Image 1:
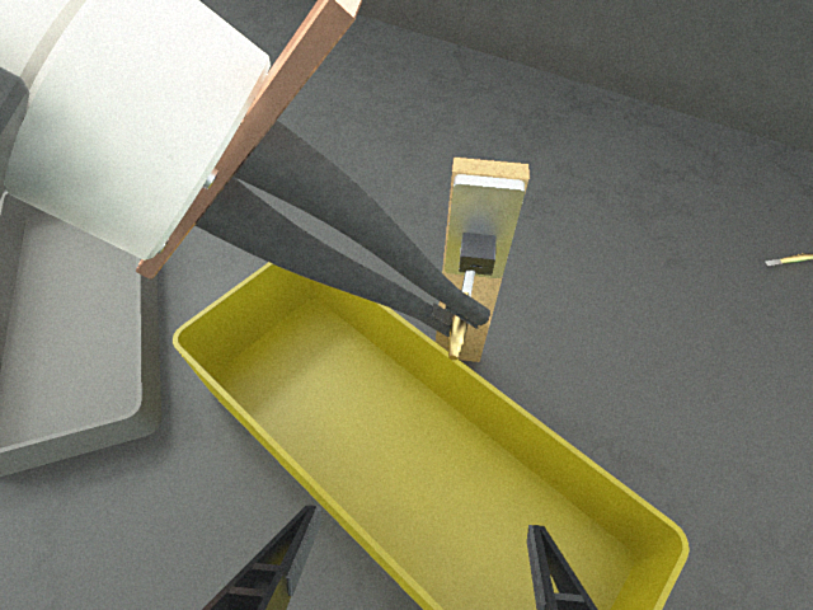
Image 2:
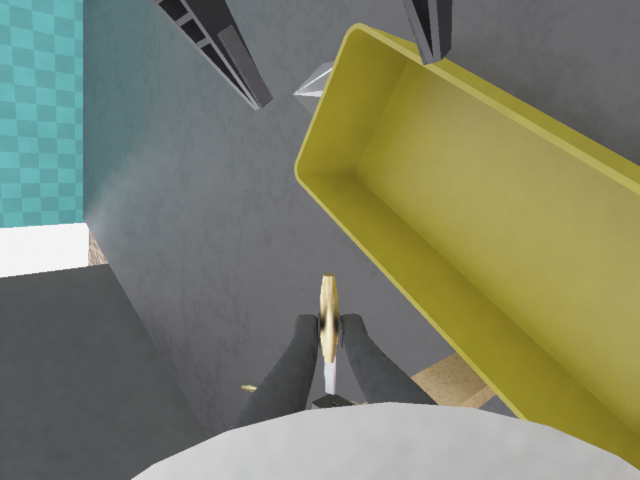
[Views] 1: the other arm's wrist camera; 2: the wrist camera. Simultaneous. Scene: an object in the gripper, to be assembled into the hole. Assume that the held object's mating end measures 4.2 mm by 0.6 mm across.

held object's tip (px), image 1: [469, 271]
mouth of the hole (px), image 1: [476, 265]
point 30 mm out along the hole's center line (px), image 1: [472, 325]
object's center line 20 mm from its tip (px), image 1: [462, 309]
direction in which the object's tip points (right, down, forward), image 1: [0.20, -0.76, 0.62]
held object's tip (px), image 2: [329, 393]
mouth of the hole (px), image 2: [335, 405]
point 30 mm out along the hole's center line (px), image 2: [335, 324]
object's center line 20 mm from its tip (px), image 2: [329, 339]
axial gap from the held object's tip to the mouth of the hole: 8 mm
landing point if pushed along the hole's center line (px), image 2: [329, 415]
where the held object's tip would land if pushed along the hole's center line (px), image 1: [470, 256]
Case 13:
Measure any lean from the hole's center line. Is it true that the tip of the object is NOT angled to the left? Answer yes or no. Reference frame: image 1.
yes
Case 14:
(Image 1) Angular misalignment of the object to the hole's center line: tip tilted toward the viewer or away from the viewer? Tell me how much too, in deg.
5.3° away
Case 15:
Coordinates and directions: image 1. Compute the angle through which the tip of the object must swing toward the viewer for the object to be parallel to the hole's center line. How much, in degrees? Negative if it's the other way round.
5.3
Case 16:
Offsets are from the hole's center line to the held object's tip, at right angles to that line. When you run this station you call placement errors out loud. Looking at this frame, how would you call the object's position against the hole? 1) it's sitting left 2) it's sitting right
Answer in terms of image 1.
1
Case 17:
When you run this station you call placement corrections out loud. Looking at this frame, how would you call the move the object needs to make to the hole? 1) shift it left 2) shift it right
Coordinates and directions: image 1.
2
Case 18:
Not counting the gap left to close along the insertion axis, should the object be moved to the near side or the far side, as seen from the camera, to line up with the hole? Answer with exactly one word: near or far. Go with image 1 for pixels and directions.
far
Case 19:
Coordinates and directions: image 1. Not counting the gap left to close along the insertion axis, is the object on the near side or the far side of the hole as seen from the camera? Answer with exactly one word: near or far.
near
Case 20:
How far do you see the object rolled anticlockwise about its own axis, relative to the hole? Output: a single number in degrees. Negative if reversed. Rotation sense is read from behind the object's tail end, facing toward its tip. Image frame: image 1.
21.3
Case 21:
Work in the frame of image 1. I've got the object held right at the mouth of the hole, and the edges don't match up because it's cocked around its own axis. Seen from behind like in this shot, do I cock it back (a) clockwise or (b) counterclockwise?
a
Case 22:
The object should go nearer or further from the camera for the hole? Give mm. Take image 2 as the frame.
Further, 6 mm.
